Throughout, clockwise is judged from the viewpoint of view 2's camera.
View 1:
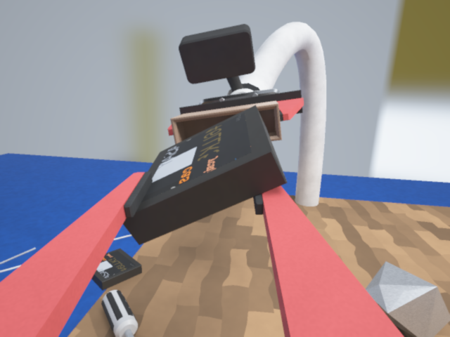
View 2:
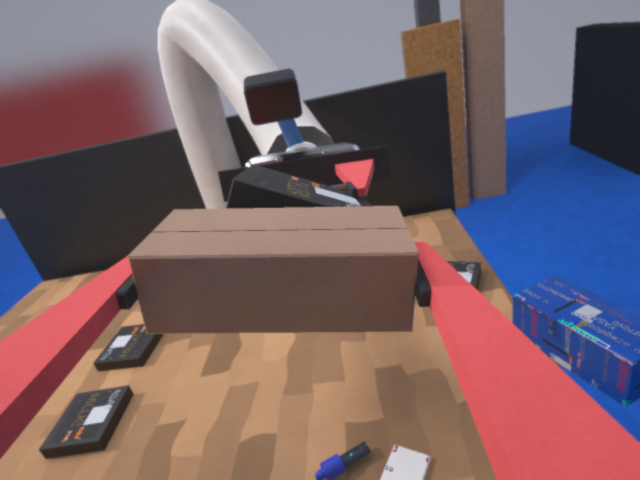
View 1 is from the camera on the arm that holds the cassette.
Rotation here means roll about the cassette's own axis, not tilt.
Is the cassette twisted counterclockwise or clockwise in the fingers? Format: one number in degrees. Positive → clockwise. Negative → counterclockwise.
25
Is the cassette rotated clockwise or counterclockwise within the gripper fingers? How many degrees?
25 degrees clockwise
